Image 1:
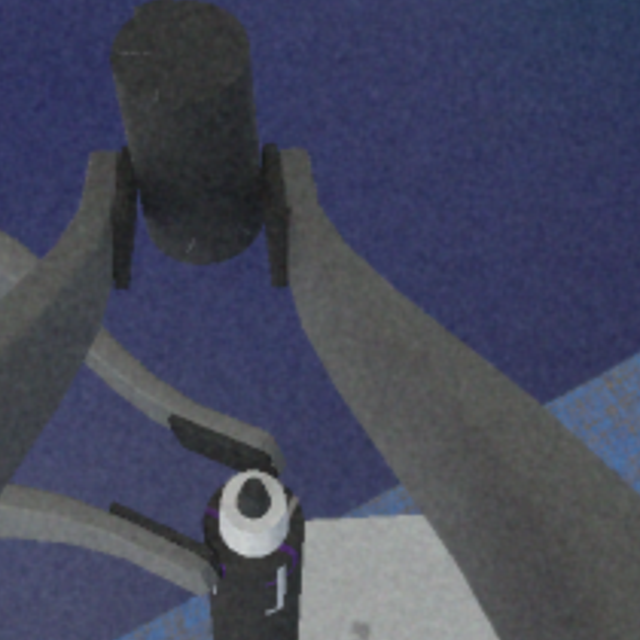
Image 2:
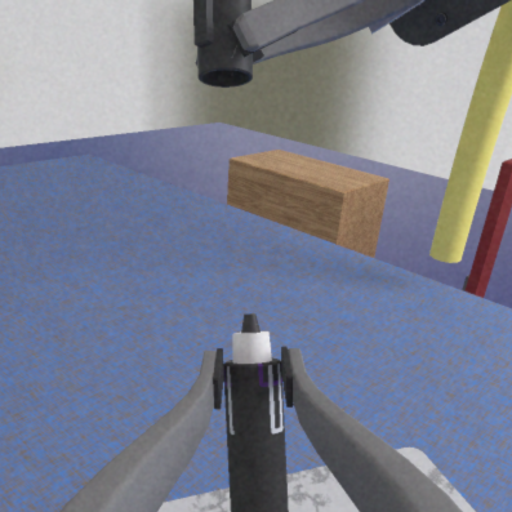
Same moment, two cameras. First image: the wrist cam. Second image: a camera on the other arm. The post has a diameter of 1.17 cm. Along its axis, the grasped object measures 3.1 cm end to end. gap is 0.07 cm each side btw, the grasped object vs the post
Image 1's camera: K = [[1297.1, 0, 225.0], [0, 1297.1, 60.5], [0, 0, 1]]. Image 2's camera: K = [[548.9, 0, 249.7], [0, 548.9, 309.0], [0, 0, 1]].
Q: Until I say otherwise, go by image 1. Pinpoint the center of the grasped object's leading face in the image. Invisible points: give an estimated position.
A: (205, 215)
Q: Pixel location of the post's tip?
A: (253, 487)
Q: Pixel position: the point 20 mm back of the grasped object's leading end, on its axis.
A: (189, 115)
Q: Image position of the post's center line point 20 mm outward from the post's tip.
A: (252, 431)
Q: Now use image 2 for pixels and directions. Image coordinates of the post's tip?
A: (249, 313)
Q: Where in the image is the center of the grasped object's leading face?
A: (225, 78)
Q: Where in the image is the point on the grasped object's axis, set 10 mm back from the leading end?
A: (224, 41)
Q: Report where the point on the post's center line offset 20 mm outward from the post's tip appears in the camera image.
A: (246, 245)
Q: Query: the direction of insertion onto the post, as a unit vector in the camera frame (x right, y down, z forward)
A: [0.05, 1.00, 0.02]
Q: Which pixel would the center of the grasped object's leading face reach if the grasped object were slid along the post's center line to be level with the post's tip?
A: (237, 315)
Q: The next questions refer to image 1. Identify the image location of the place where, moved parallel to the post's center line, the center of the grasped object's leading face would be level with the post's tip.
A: (218, 443)
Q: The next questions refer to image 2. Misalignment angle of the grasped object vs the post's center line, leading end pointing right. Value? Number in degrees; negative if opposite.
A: -2
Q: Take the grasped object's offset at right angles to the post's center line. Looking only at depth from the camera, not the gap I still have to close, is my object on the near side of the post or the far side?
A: It's on the near side.
